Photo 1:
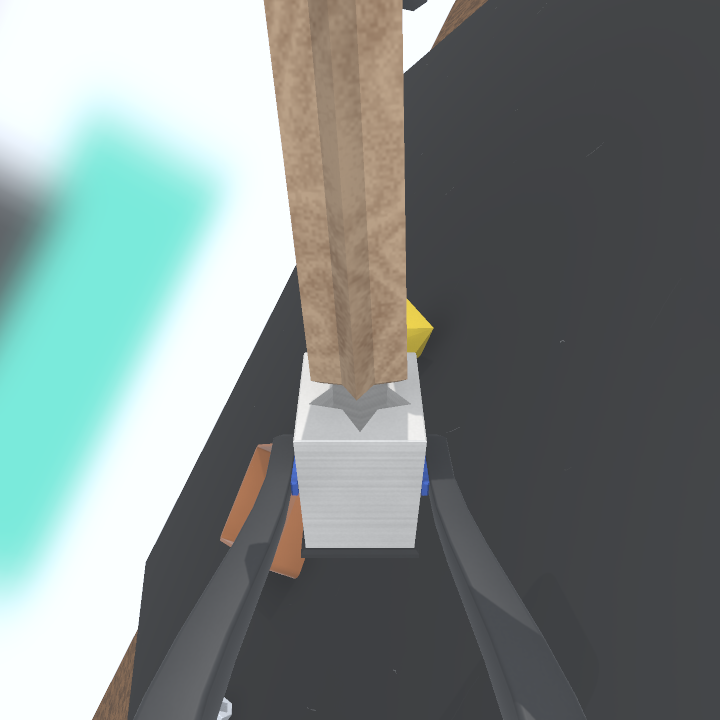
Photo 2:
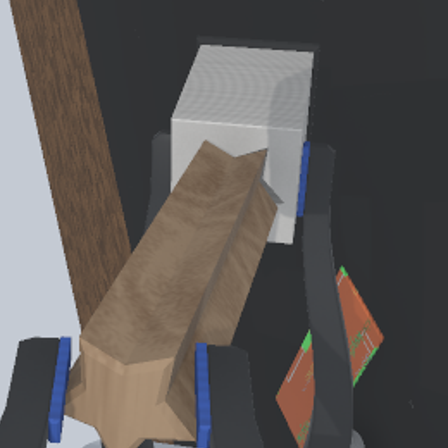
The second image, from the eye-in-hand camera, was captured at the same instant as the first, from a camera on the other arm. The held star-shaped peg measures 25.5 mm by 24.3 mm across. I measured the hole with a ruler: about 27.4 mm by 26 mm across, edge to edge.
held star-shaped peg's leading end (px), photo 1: (359, 375)
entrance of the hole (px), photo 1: (359, 392)
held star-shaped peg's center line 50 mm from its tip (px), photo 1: (347, 187)
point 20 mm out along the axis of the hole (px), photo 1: (359, 334)
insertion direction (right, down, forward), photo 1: [0.00, 0.76, 0.65]
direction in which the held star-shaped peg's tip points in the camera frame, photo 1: [0.06, 0.85, 0.52]
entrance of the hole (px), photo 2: (233, 183)
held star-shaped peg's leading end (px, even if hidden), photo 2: (231, 182)
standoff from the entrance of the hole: 3.9 mm
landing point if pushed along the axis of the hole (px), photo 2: (233, 175)
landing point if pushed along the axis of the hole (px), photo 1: (359, 385)
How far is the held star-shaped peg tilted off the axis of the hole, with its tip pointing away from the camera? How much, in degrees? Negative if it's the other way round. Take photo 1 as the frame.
-9
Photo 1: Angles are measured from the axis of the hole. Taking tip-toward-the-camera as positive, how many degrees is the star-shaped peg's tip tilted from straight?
9 degrees
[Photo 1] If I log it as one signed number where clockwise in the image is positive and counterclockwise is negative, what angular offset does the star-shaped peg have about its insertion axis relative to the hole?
3°
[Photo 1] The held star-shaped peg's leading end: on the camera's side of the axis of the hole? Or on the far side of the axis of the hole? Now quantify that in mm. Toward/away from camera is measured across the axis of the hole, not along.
far side, 2.6 mm
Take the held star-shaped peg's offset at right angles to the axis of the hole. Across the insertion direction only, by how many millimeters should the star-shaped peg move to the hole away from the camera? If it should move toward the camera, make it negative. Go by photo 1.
-2.6 mm
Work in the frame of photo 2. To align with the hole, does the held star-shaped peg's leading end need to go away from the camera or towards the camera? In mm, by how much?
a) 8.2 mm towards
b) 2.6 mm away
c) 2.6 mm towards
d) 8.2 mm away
b
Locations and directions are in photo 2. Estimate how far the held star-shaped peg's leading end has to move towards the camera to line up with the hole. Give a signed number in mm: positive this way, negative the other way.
-2.6
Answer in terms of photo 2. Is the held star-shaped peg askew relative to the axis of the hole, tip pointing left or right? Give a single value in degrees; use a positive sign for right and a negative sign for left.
5
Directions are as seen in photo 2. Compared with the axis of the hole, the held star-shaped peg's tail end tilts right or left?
left
